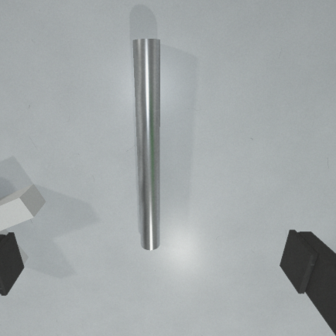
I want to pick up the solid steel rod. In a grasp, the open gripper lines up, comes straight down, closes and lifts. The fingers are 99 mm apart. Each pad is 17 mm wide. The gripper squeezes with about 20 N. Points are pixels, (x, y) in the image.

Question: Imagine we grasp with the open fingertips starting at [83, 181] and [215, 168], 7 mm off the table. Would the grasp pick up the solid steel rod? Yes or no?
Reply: Yes
